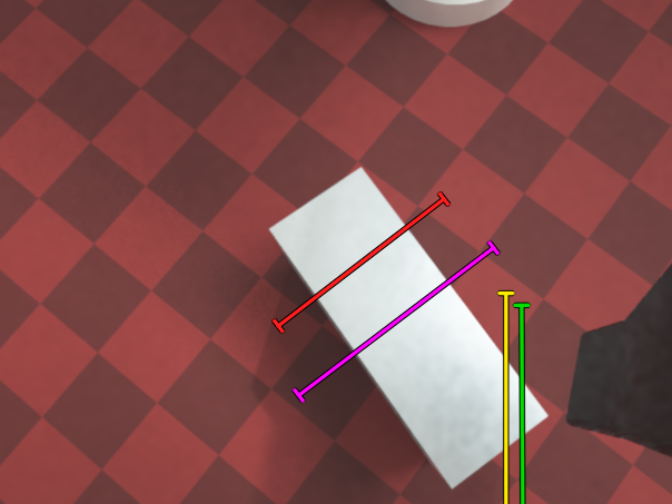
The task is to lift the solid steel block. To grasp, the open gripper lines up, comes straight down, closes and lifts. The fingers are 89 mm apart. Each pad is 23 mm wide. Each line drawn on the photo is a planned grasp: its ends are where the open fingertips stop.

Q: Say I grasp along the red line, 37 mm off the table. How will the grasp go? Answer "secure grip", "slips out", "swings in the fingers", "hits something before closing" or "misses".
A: swings in the fingers
